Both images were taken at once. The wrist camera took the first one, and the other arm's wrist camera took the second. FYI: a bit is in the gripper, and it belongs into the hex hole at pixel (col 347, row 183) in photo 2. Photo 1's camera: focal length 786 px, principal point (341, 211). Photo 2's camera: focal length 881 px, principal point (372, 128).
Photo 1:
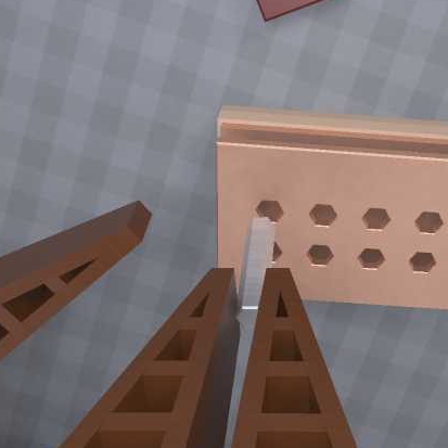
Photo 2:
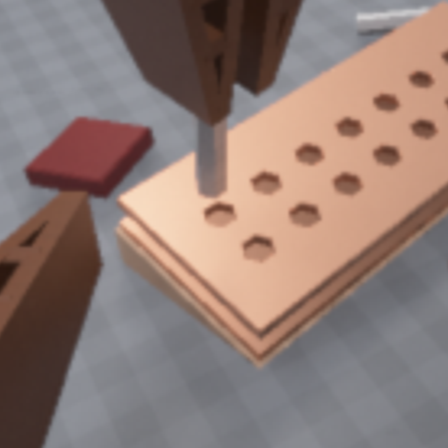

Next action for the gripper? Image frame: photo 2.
Turn the bit 4.7° clockwise, as seen from its back end. Shift the bit 0.027 m right and 0.009 m to the far side. Then push it straight in.
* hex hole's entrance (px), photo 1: (371, 259)
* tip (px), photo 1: (261, 226)
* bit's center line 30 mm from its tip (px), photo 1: (251, 315)
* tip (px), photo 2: (211, 189)
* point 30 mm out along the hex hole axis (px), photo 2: (360, 73)
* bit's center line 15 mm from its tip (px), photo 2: (210, 131)
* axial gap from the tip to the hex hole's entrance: 0.007 m
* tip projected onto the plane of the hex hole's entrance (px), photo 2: (212, 214)
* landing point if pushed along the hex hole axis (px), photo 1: (264, 208)
